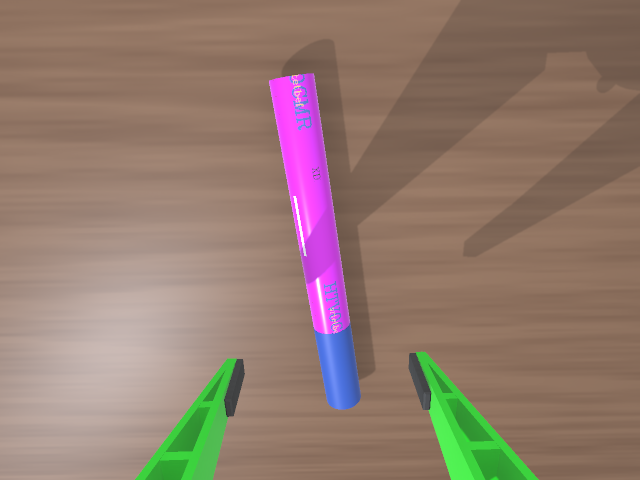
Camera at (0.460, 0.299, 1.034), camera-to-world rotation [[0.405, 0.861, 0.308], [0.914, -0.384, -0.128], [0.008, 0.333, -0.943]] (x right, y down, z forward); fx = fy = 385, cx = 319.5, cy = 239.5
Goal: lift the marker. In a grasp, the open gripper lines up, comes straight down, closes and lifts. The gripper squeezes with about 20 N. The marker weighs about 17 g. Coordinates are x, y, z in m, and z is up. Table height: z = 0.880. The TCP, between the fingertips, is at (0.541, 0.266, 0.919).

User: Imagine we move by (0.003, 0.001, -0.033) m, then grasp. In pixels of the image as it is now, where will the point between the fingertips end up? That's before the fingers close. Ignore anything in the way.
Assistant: (329, 318)

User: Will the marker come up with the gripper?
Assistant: Yes.
